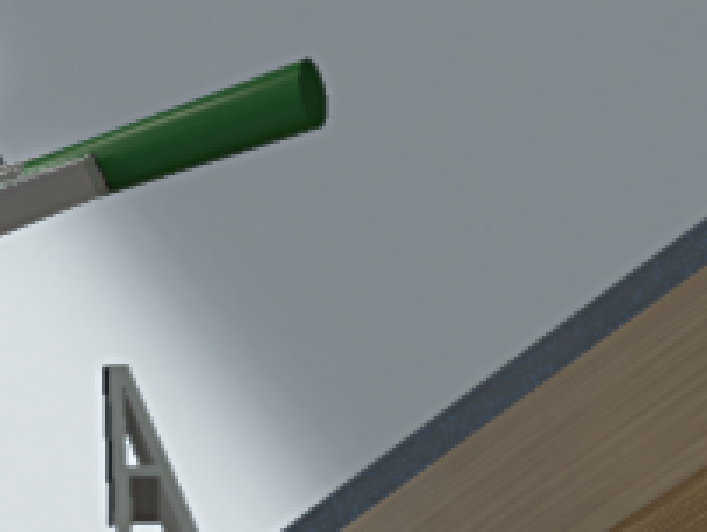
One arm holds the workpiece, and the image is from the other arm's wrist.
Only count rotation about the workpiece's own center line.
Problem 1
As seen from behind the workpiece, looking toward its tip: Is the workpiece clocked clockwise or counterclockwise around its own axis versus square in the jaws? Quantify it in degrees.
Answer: Counterclockwise, 27 deg
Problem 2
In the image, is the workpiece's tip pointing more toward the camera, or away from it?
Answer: Toward
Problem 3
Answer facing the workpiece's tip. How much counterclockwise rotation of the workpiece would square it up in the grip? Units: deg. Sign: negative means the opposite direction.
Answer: +27
